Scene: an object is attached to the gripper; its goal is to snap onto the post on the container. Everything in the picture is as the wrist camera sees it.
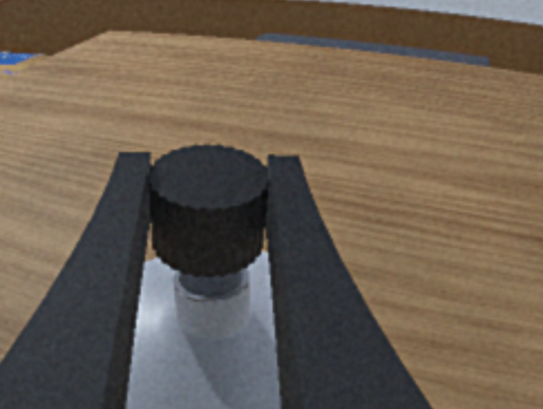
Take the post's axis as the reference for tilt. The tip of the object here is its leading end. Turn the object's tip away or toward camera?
toward

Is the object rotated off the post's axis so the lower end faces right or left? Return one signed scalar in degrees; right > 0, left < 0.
-4

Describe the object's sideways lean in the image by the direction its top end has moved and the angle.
Right, 4°
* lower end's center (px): (207, 240)
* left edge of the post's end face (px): (172, 279)
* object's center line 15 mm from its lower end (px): (208, 174)
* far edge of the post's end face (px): (209, 254)
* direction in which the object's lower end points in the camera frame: [-0.02, 0.84, 0.54]
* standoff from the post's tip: 9.0 mm
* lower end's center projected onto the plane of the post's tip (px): (210, 276)
